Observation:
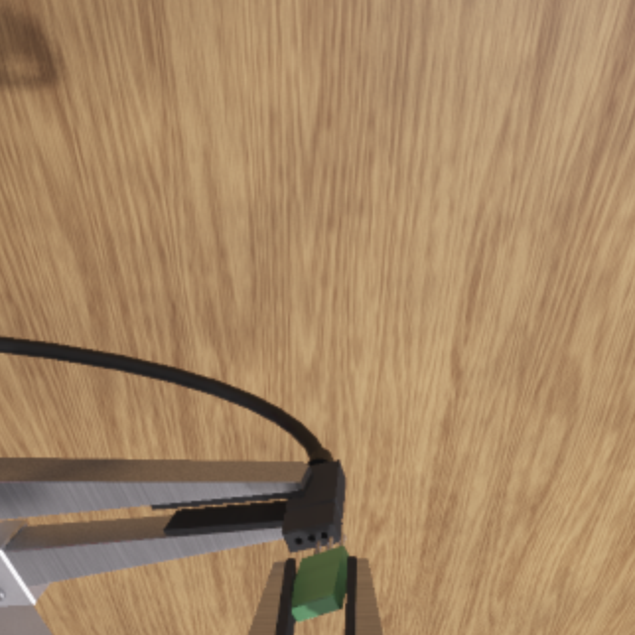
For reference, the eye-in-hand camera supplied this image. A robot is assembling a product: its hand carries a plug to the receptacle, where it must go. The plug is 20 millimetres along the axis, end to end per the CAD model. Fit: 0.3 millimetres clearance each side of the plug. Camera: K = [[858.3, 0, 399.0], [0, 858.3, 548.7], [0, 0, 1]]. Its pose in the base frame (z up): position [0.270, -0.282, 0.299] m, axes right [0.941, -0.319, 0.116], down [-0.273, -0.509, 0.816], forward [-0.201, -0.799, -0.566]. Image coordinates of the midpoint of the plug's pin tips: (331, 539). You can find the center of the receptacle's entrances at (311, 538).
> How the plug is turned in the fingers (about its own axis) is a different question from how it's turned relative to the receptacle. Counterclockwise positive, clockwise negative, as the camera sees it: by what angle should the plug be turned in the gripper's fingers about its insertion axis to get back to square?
-22.6°
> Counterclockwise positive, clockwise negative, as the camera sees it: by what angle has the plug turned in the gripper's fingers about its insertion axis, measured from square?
22.6°
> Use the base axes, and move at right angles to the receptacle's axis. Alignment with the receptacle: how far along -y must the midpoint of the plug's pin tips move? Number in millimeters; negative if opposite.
-0.3
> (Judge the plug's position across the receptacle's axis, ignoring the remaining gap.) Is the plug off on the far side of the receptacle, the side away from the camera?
No
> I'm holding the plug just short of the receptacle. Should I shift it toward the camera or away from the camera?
I should shift it away from the camera.
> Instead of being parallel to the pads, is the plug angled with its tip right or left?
Right
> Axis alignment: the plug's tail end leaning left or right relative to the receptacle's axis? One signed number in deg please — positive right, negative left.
-4.5
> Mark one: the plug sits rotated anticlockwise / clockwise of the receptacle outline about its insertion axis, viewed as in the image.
anticlockwise
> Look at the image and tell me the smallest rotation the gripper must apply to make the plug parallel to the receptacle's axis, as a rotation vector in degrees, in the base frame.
[2, 4, -1]
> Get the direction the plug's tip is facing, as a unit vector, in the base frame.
[0.07, -0.37, -0.93]
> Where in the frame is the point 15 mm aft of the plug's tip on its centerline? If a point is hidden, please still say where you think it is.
(319, 589)
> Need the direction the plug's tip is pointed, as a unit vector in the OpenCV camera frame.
[0.07, -0.59, 0.81]
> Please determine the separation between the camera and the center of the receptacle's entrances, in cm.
16.3 cm
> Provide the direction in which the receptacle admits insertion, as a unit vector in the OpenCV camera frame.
[0.00, -0.60, 0.80]
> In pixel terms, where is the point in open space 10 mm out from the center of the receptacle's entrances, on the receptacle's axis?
(306, 571)
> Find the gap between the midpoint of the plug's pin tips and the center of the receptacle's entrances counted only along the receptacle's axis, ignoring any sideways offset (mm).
1.6
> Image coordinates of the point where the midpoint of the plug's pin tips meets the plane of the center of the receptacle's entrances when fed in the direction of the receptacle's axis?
(331, 534)
